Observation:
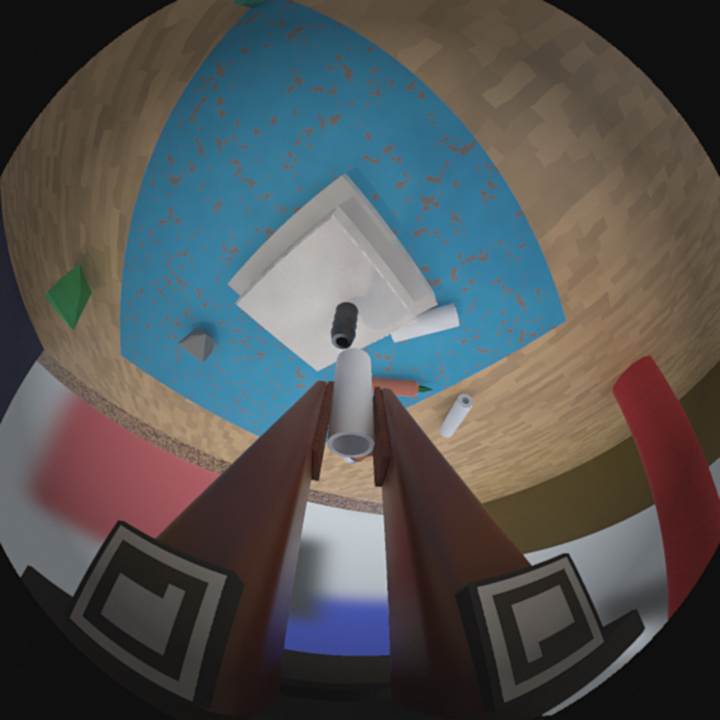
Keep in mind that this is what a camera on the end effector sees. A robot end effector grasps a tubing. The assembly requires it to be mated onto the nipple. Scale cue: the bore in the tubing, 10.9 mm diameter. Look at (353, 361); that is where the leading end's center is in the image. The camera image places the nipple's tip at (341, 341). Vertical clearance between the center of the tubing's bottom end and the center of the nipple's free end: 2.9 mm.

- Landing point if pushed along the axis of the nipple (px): (354, 356)
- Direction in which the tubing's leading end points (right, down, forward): [0.00, -0.60, 0.80]
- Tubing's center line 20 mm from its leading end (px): (352, 397)
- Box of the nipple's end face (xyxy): [331, 333, 352, 349]

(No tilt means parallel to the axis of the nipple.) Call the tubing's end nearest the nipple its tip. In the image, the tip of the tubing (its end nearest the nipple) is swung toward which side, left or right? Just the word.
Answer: left
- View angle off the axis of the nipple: 43°

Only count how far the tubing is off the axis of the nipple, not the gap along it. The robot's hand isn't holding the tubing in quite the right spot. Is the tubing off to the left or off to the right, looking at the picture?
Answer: It's off to the right.

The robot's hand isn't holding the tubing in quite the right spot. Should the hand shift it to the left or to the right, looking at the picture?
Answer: It should shift it to the left.
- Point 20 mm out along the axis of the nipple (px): (335, 382)

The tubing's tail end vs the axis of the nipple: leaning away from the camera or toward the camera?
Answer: Toward

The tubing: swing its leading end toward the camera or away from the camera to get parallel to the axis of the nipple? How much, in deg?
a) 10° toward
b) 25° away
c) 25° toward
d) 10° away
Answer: a
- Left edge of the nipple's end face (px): (331, 340)

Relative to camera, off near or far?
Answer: Far

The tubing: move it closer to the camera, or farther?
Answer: Closer
